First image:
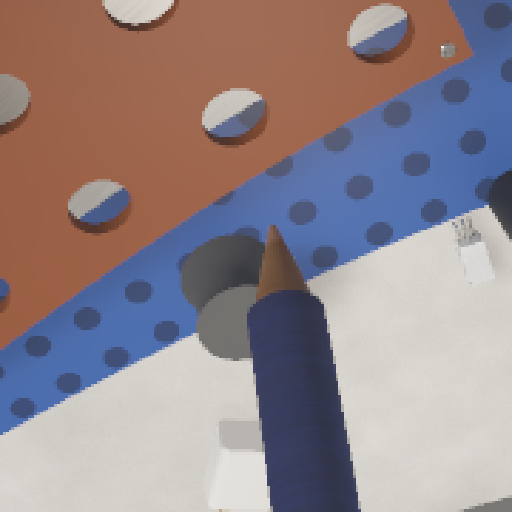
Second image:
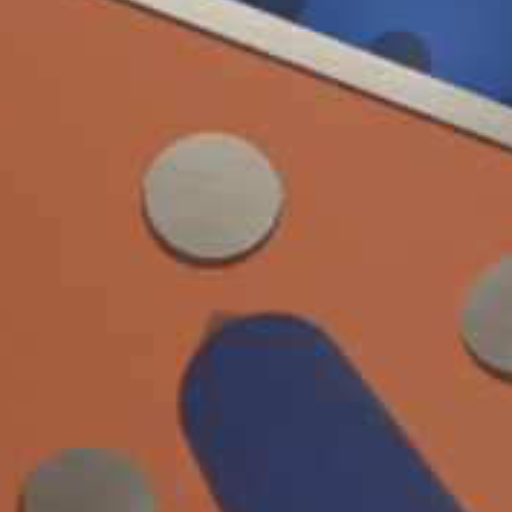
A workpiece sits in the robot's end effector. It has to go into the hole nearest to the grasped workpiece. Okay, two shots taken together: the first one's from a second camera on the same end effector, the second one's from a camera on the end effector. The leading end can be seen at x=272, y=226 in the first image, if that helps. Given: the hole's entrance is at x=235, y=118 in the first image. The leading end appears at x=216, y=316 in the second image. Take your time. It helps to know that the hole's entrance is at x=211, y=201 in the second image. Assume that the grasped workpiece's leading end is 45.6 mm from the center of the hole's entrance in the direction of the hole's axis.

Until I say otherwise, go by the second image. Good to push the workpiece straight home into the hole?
No. Swing the workpiece's rear end 12° left, pivoting on its leading end. Shift the workpiece 2.3 mm left. Then slide it straight in.
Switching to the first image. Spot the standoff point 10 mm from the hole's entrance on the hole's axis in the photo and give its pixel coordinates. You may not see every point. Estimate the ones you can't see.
x=244, y=137
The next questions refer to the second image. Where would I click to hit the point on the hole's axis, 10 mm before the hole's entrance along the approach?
x=207, y=223
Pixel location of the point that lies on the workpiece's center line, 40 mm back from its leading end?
x=302, y=459
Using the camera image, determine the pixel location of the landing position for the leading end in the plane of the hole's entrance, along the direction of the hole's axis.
x=231, y=201
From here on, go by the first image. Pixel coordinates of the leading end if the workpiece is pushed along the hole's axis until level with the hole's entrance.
x=229, y=125
